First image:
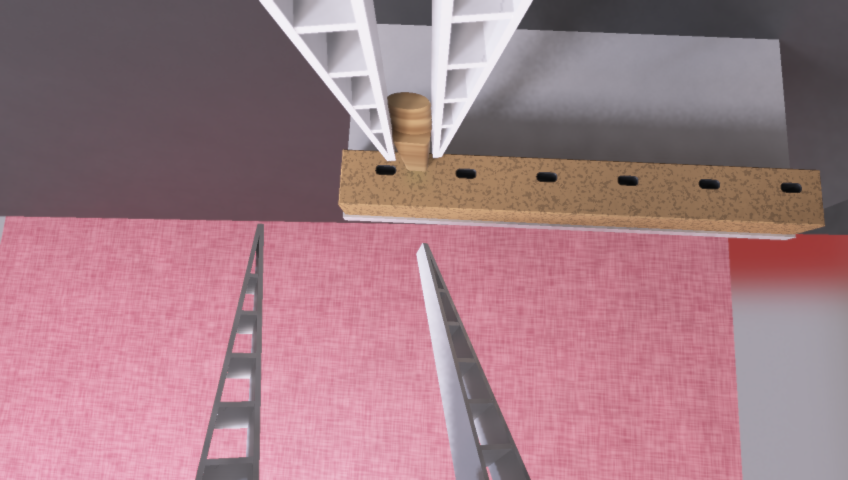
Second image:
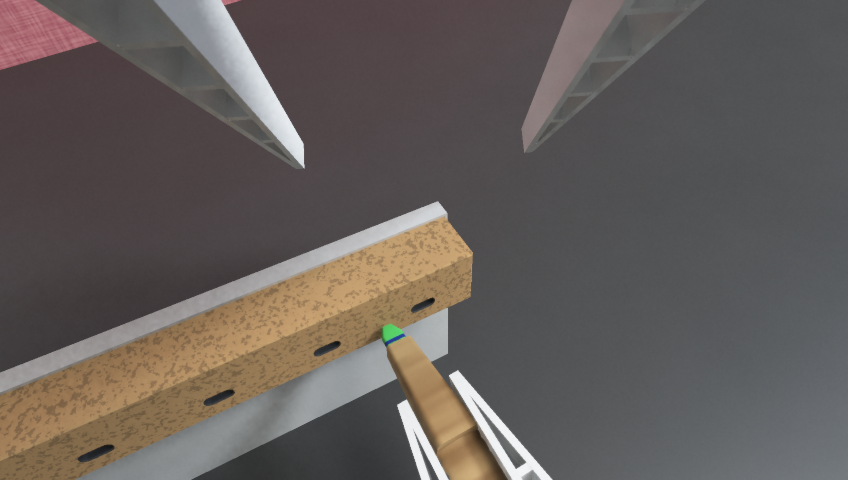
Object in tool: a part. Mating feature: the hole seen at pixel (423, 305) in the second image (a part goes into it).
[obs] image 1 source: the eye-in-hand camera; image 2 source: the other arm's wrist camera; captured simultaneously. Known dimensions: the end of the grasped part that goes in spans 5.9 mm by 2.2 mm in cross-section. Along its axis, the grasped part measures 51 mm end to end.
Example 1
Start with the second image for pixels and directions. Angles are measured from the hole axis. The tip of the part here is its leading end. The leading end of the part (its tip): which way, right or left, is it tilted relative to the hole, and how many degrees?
Left, 2°
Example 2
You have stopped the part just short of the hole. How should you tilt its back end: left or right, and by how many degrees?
Left, 2°
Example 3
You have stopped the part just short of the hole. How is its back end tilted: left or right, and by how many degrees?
Right, 2°
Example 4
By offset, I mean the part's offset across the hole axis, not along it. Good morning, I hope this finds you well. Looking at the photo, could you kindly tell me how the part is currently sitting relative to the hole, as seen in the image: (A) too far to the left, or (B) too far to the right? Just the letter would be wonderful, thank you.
A
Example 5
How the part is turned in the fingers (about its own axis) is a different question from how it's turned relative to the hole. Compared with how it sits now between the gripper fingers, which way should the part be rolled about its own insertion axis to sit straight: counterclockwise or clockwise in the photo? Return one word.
counterclockwise
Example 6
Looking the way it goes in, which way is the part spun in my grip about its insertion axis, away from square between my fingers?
Clockwise
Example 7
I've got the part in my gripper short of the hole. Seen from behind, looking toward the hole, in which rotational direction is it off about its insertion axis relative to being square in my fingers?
Clockwise
